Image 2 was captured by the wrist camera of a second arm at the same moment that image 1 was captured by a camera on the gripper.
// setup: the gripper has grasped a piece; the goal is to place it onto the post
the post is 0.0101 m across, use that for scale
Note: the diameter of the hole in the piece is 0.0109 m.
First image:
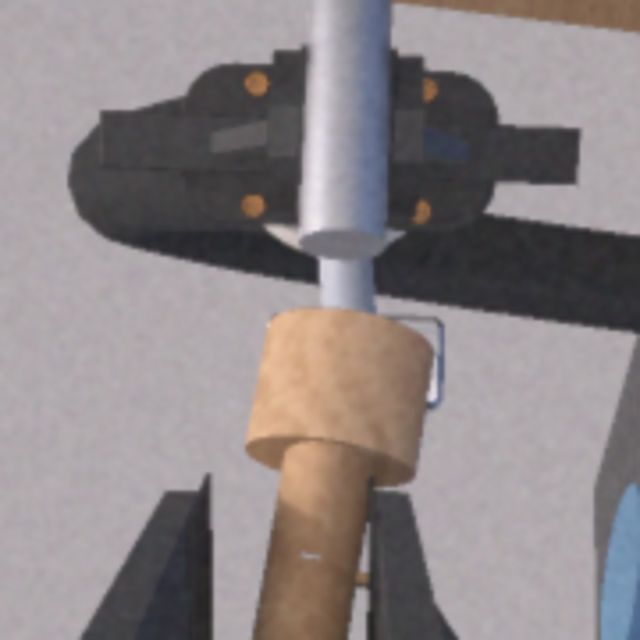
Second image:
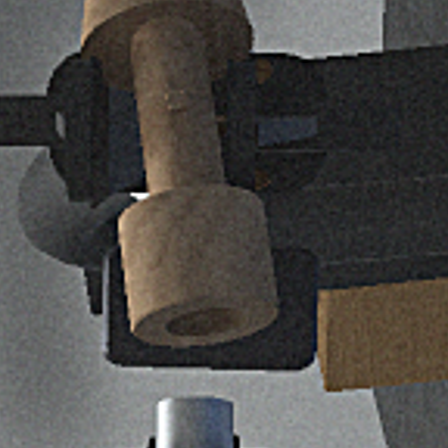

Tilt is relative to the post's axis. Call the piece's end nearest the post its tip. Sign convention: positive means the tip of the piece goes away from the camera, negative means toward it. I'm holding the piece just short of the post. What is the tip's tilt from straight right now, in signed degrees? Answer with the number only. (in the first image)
2
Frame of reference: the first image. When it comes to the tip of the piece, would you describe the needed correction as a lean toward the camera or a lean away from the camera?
Toward
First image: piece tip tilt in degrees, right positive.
7
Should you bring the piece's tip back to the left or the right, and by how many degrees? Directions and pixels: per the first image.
The left, 7°
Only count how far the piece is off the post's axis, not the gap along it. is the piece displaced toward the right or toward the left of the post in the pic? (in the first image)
toward the right
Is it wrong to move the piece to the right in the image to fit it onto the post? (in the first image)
Yes
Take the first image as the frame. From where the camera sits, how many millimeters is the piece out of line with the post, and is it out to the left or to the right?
1.4 mm, to the right
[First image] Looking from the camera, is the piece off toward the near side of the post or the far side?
Far side
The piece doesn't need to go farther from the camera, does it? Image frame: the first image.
No, it doesn't.
